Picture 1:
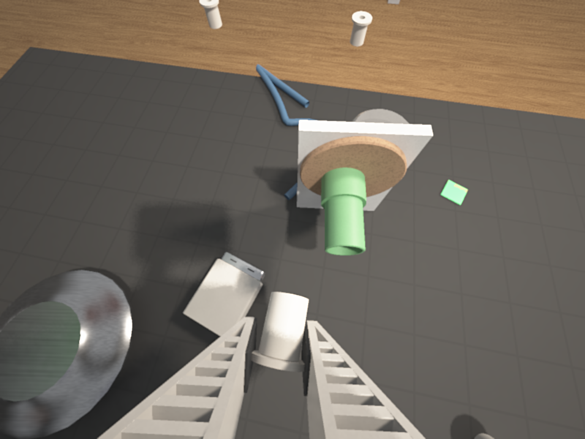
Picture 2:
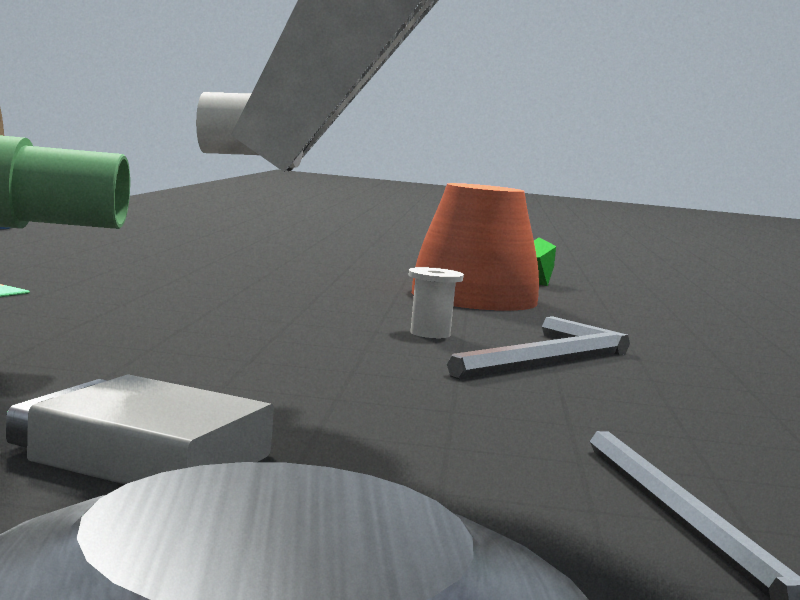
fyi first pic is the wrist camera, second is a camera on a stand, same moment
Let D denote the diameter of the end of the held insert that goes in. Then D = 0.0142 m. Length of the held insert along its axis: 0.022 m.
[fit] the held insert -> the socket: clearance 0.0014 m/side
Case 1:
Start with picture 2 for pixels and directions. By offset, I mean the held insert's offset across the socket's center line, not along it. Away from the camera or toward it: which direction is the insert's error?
Toward the camera.
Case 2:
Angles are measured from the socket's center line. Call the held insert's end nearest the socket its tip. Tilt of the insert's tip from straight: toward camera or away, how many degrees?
Away, 8°
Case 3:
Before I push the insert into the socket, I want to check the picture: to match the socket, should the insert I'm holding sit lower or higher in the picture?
lower
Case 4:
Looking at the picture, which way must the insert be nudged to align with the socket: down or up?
Down
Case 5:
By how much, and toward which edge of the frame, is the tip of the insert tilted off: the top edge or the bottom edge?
3° toward the bottom edge
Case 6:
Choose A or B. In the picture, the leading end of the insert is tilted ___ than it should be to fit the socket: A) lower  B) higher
A
